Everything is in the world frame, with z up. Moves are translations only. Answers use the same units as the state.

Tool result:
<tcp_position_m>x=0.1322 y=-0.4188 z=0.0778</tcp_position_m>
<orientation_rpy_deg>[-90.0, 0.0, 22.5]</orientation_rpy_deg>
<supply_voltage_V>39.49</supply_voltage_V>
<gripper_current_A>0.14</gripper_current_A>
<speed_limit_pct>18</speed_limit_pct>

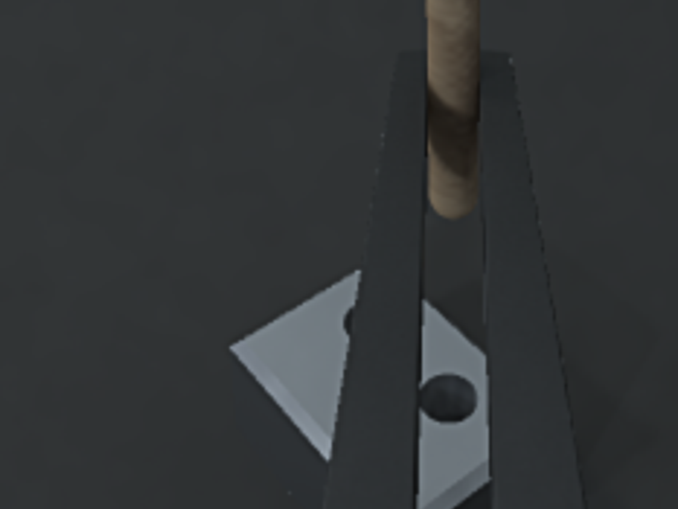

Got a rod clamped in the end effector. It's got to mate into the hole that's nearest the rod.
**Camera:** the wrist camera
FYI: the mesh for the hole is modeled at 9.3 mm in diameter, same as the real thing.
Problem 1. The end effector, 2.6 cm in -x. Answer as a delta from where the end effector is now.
x=-0.0260 y=0.0000 z=0.0000
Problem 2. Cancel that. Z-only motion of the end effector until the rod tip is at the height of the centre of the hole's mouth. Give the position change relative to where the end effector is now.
x=0.0000 y=0.0000 z=-0.0365
